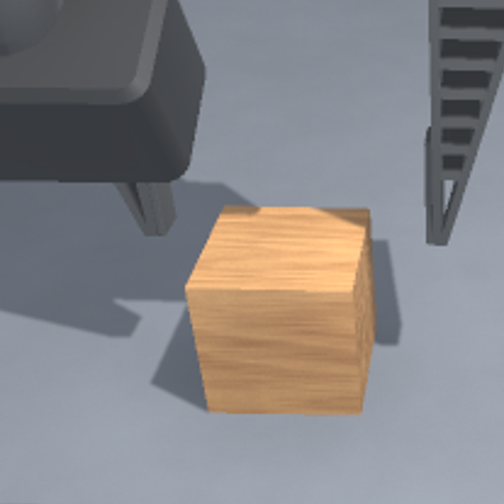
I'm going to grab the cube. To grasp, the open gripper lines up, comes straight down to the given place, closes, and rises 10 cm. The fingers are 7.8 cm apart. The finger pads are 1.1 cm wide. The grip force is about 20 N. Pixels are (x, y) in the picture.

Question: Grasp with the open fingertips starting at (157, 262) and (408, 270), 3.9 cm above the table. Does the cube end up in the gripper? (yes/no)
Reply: yes
